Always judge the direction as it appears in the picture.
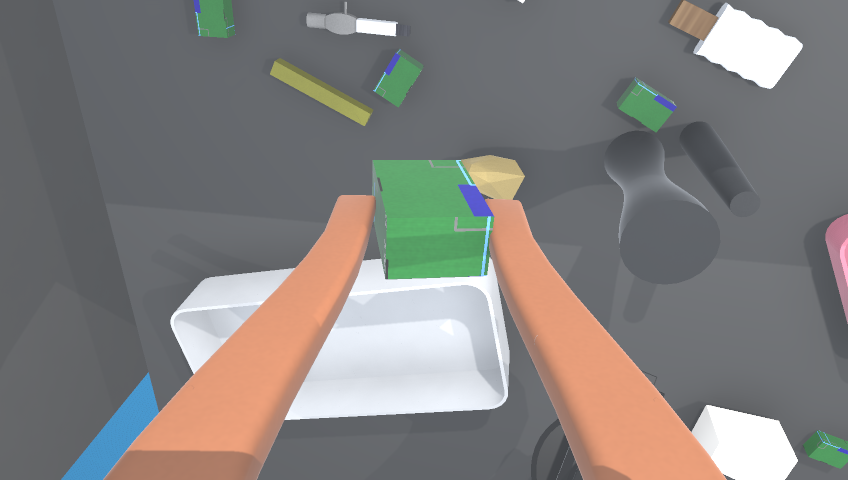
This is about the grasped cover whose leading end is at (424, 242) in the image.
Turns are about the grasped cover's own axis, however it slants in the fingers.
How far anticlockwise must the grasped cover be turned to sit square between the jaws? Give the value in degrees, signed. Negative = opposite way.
-10
